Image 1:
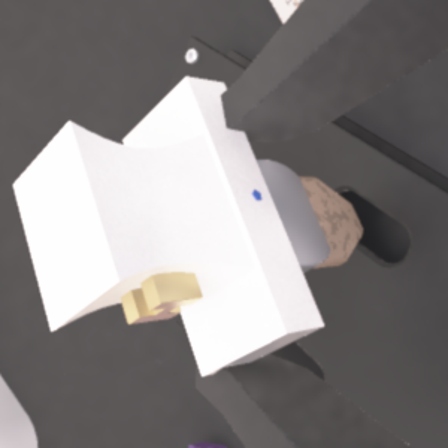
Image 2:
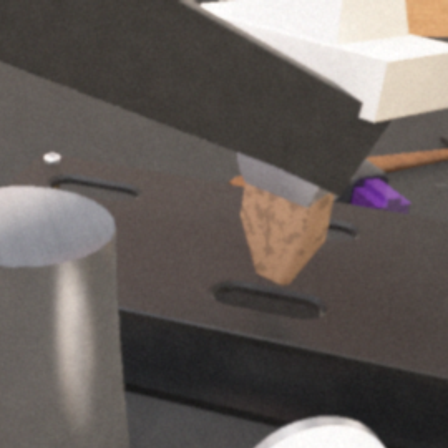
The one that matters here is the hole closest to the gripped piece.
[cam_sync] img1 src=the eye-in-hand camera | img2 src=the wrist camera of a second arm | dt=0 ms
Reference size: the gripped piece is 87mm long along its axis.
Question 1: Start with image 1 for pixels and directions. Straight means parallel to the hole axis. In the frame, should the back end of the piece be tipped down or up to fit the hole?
up
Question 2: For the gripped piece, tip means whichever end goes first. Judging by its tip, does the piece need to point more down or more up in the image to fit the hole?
down
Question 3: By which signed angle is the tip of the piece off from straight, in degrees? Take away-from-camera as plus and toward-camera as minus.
-3°
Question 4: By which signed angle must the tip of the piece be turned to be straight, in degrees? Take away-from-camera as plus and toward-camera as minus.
+3°
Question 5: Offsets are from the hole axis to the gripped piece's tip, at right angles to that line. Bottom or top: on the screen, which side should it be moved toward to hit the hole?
bottom
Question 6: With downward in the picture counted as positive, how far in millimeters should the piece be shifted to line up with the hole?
+1.1 mm
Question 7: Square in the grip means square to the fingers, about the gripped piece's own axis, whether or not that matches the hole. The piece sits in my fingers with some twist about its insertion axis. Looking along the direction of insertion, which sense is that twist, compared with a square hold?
Counterclockwise
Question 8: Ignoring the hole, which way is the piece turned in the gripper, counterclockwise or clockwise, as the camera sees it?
It's turned counterclockwise in the gripper.
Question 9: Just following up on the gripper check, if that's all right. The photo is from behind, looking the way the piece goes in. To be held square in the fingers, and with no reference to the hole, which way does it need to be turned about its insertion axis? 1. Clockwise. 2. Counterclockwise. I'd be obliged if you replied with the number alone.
1
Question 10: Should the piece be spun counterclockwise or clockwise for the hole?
Counterclockwise
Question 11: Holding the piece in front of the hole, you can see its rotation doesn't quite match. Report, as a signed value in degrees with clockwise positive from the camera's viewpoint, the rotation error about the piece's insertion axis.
+31 degrees
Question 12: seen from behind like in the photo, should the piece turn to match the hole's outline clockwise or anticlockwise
anticlockwise
